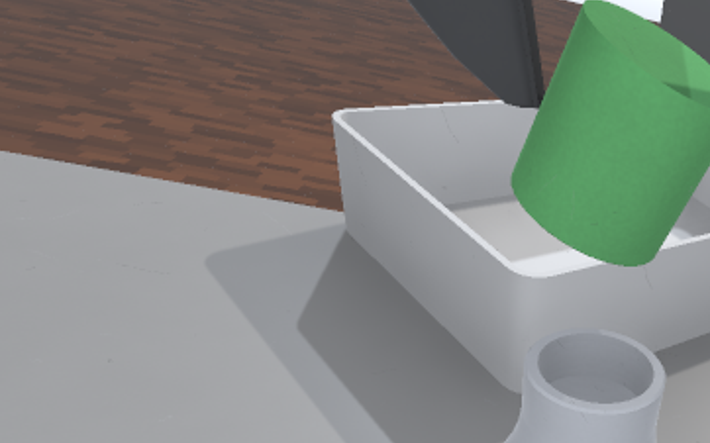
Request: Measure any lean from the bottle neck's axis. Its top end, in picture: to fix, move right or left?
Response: left
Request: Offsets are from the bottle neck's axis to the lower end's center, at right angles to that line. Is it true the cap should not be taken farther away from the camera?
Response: Yes
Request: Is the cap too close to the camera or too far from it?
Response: Too far
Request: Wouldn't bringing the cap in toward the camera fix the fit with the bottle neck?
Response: Yes
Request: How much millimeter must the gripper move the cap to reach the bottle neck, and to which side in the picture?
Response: 4.8 mm to the right
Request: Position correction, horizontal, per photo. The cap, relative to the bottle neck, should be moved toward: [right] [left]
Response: Right
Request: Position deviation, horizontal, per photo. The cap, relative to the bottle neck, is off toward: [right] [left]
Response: Left
